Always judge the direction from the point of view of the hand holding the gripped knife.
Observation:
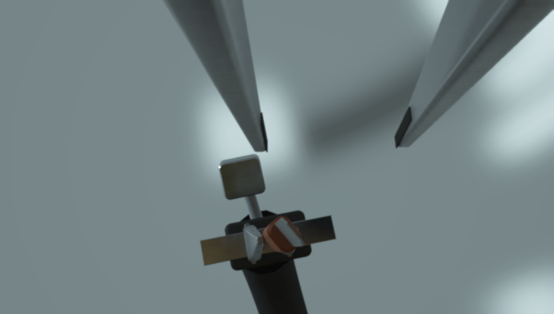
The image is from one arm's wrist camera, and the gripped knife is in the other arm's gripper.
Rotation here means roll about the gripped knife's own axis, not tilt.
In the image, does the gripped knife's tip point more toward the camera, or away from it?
Toward
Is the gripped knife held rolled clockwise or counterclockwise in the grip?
Clockwise
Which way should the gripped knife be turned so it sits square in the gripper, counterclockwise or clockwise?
Counterclockwise
